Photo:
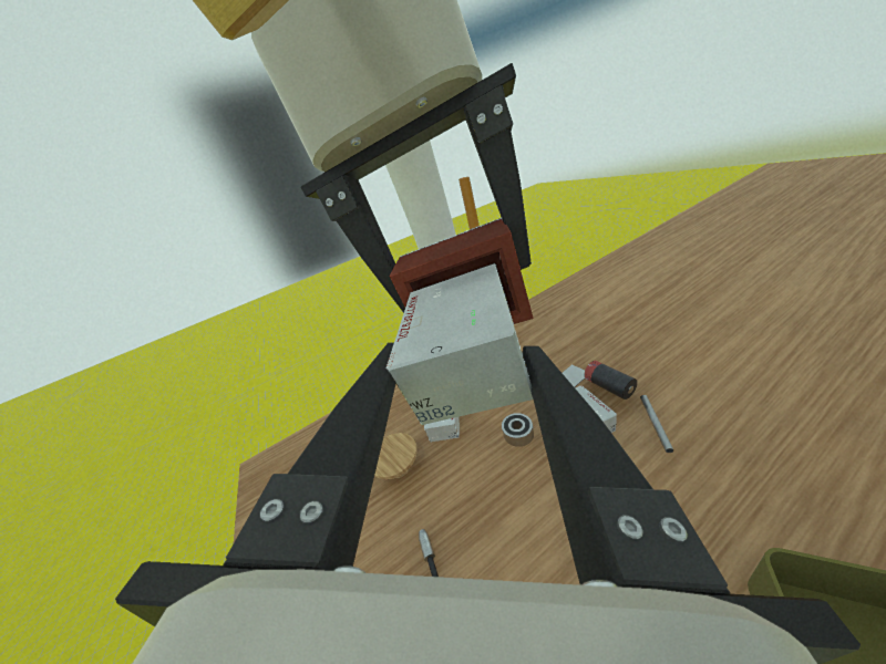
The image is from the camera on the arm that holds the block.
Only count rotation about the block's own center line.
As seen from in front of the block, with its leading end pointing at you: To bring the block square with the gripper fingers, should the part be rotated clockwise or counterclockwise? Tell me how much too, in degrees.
21° counterclockwise
